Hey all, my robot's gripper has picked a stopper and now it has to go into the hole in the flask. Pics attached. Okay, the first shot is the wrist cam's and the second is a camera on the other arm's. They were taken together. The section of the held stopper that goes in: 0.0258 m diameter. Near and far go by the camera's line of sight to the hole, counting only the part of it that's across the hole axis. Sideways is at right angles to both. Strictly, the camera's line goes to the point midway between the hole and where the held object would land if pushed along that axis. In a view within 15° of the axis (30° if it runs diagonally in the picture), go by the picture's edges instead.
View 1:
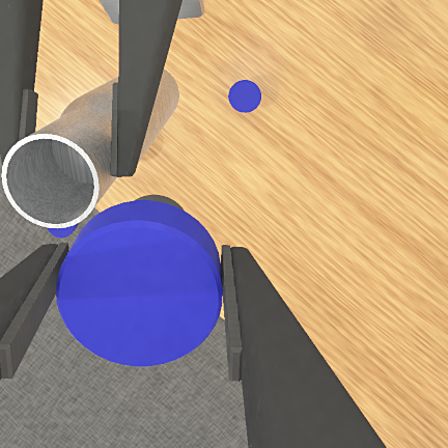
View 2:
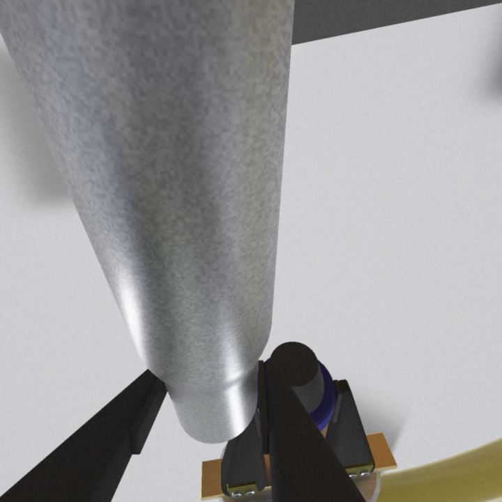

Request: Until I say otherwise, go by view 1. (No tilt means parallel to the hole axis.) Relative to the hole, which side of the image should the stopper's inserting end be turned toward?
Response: Right

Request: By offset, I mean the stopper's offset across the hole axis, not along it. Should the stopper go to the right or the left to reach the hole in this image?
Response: The left

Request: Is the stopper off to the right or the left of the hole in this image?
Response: The right
